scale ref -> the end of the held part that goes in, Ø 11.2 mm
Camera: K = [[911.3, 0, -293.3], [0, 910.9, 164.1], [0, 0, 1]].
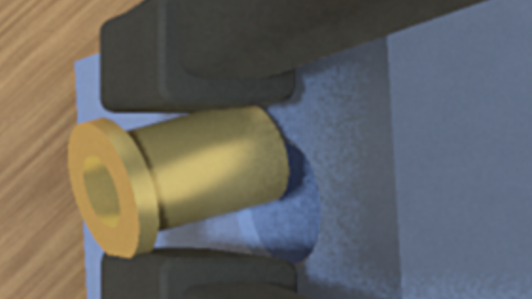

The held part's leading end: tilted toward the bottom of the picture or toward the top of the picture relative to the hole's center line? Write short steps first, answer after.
Leading end at (252, 152)
10 mm back along its center line: (160, 175)
If it were straight, that would be at (157, 156)
The difference has a component of 19.7 px toward the bottom of the picture
At about 9.46 px/mm, that's 19.7 / 9.46 = 2.1 mm
Its tail end leans asin(2.1 / 10) = 12° that way, so its leading end points toward the top of the picture
=> up
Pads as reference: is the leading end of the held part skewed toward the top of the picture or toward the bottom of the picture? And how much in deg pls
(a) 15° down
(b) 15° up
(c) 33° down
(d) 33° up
b
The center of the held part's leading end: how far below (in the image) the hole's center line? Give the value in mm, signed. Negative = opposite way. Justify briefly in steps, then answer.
Leading end at (252, 152), hole at (274, 203)
Gap along the axis ≈ 2.2 mm
Pushed straight in, it lands at (273, 151)
Its miss has a component of 52.4 px toward the top of the picture
Scale that way ≈ 9.47 px/mm
Offset = 52.4 / 9.47 = 5.5 mm
=> -5.5
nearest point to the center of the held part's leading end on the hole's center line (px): (253, 204)
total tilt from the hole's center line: 12°
